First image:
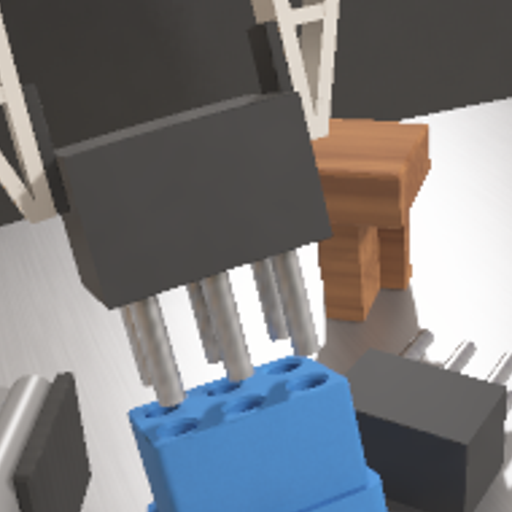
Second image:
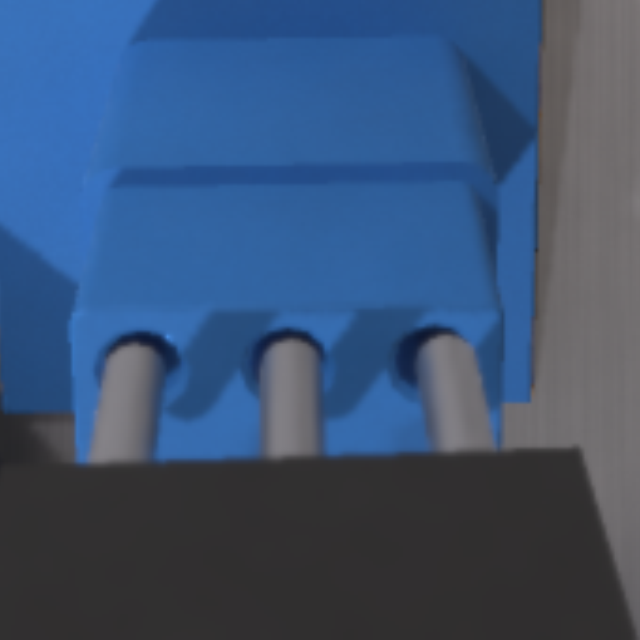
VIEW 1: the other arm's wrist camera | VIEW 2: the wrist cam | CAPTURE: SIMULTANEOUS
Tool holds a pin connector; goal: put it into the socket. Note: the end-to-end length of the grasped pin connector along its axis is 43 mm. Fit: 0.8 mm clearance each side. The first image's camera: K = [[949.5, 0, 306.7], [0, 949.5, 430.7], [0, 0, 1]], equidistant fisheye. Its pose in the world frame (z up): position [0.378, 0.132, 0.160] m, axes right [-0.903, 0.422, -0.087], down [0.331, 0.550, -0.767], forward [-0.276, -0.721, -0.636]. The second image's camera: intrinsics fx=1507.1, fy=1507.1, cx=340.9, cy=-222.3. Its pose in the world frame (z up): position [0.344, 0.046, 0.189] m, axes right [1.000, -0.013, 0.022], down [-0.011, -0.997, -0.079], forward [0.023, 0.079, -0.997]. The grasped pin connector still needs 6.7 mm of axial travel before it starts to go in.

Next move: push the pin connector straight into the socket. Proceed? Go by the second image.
Not yet. Shift the pin connector 0.46 cm away from the viewer. Then push it straight in.
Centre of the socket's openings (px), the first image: (233, 395)
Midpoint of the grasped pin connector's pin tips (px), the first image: (229, 366)
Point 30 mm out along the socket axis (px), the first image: (190, 231)
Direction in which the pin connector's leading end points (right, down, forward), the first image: [0.22, 0.89, 0.40]
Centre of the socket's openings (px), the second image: (289, 431)
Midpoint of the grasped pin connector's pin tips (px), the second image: (292, 435)
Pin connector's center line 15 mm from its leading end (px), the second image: (294, 577)
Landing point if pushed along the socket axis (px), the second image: (292, 382)
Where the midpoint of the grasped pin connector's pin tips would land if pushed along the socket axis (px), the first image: (239, 402)
